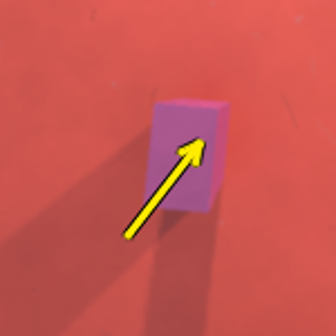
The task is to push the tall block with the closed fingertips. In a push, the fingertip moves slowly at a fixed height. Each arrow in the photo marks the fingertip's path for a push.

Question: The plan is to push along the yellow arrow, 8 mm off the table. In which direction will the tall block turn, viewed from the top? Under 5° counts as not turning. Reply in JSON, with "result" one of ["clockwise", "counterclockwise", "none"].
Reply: {"result": "none"}
